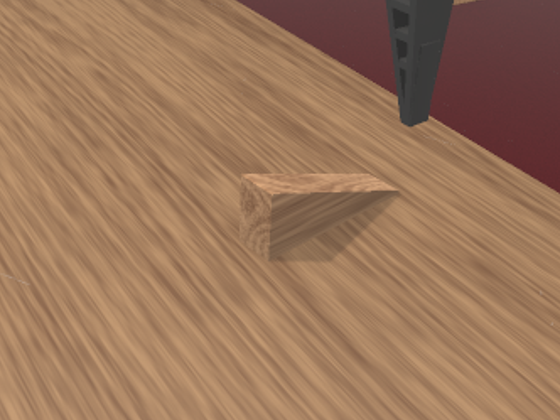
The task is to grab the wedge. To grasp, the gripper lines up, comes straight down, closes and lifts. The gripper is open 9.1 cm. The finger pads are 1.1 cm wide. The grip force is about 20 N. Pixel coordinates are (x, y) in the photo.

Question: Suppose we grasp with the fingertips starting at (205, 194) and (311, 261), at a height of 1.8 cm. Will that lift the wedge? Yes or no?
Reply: Yes
